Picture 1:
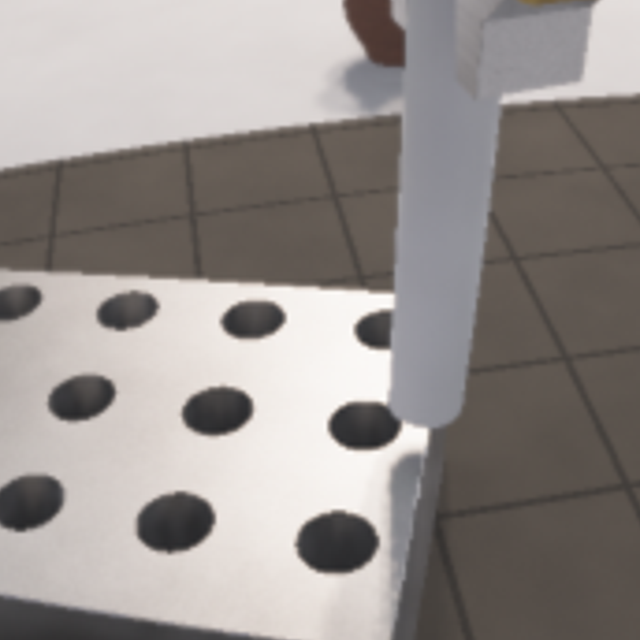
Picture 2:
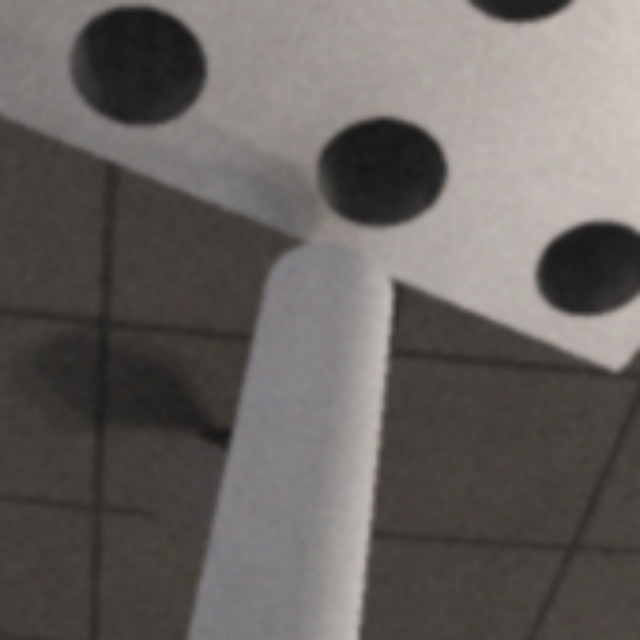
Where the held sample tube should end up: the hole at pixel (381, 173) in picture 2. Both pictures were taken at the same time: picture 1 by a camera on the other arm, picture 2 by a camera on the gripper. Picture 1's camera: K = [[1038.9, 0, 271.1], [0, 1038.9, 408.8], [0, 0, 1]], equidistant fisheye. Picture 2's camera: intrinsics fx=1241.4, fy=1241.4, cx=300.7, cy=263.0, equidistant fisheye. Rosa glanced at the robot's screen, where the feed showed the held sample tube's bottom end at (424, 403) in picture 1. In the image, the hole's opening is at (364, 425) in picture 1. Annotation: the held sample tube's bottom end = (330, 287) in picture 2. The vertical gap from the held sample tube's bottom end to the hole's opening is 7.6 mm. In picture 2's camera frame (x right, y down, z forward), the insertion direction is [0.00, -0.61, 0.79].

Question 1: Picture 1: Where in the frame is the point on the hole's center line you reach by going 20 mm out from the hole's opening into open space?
(362, 343)

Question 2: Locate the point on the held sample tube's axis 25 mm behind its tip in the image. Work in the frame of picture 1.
(434, 304)

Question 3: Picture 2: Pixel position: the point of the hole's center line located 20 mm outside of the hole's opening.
(392, 287)

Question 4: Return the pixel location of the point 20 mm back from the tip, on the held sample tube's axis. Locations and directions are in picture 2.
(309, 416)

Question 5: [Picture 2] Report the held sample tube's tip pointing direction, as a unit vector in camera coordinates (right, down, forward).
[0.12, -0.61, 0.78]

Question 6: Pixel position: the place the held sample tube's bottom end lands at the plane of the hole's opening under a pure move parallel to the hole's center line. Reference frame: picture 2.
(328, 245)

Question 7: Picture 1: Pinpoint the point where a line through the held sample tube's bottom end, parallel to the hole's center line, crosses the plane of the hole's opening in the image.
(423, 432)

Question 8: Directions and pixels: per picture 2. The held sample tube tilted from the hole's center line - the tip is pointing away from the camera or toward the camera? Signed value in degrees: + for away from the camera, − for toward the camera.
0

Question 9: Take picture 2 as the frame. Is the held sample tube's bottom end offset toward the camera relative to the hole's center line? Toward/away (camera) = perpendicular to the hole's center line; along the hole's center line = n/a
No

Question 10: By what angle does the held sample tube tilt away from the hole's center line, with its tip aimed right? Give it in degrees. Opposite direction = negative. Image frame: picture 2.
7

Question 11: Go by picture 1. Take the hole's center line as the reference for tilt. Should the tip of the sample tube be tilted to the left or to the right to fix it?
The tip should be tilted to the right.

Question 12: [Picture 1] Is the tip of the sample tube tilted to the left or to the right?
The tip is tilted to the left.
